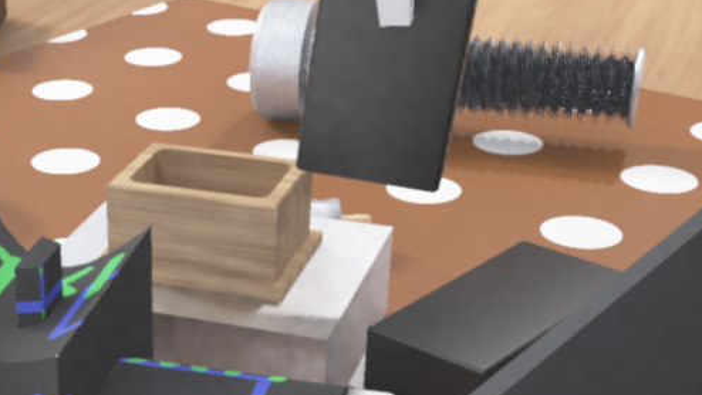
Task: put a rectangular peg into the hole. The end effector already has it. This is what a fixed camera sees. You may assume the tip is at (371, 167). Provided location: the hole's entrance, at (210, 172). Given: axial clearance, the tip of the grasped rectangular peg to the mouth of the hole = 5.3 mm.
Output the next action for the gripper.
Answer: Swing the rectangular peg's back end 6 degrees to the left, pivoting on its tip. Turn it 6 degrees clockwise, as seen from its back end. Shift the rectangular peg 27 mm to the left and 10 mm away from the viewer. Then push it straight in.
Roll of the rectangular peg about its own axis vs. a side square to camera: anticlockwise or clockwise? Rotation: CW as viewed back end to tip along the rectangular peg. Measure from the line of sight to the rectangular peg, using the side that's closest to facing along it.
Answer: Clockwise
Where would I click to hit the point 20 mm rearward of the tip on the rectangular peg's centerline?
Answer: (391, 49)
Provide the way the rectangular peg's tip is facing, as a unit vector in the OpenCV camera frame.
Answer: [-0.07, 0.87, 0.49]
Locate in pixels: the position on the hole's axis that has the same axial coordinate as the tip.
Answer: (211, 143)
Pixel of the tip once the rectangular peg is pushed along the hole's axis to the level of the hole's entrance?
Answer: (369, 197)
